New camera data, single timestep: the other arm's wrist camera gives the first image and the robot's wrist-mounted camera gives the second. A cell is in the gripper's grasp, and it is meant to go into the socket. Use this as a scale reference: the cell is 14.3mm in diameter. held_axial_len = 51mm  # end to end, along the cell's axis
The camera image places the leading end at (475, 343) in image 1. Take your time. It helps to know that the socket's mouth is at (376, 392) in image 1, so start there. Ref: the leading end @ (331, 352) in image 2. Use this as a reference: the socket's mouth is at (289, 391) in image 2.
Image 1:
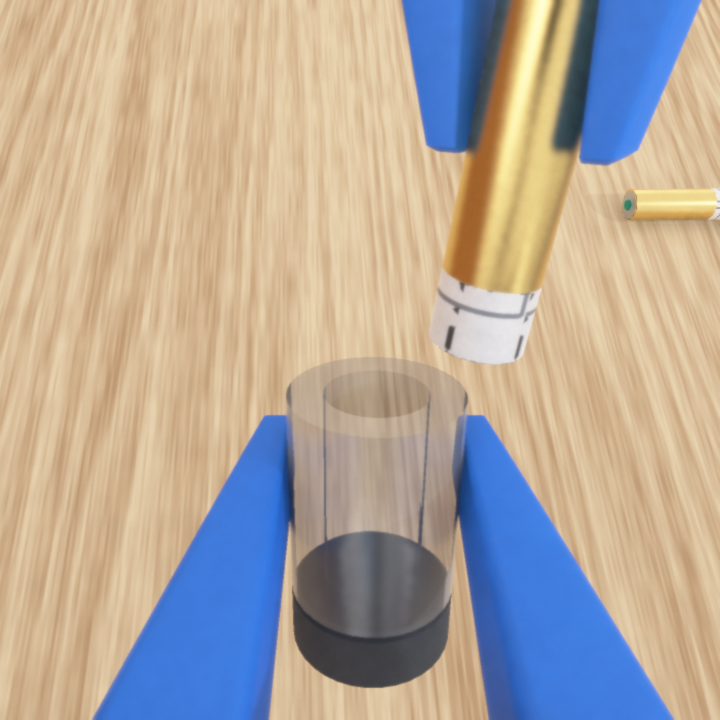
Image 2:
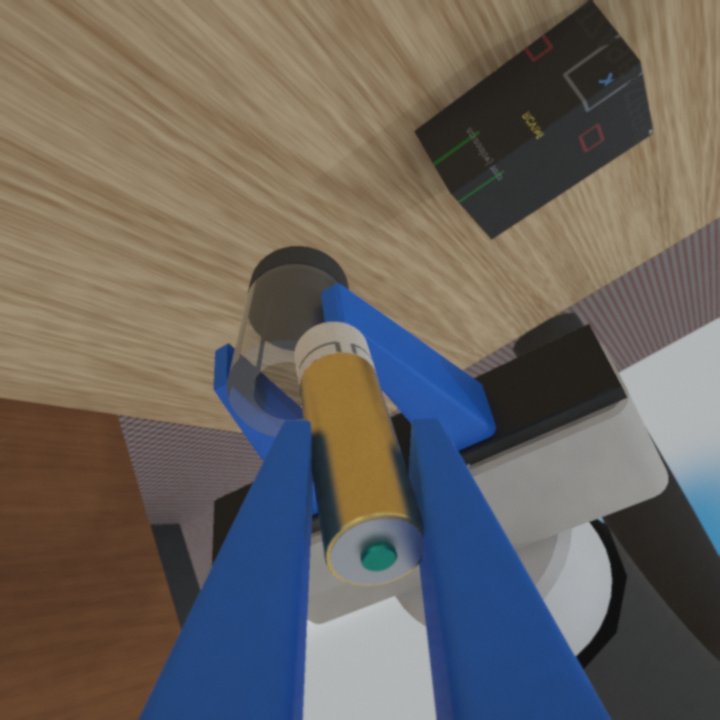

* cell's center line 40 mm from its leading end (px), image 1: (544, 55)
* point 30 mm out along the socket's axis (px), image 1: (382, 179)
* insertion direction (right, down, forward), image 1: [-0.01, 0.92, 0.40]
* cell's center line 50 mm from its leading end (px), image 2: (377, 552)
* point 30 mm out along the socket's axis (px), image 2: (278, 495)
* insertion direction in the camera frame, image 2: [-0.02, -0.57, 0.82]
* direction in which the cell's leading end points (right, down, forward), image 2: [-0.16, -0.55, 0.82]
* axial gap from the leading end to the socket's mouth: 5 mm
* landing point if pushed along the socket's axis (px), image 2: (331, 338)
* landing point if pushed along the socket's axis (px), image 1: (472, 374)

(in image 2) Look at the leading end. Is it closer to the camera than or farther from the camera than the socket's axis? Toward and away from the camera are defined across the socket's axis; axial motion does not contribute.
closer

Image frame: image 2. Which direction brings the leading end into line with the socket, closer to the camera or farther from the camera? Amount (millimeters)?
farther, 14 mm

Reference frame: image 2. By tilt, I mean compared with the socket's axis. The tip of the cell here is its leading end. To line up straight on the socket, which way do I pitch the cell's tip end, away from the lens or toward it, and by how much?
Toward the lens, 1.8°

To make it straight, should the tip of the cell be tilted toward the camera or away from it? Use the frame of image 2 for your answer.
The tip should be tilted 1.8° toward the camera.

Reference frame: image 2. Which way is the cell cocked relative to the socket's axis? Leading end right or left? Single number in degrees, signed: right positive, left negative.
-7.8

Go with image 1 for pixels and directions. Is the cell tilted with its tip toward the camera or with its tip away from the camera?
It's tilted 2.4° with its tip away from the camera.

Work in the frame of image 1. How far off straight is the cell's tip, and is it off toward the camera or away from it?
2.4°, away from the camera
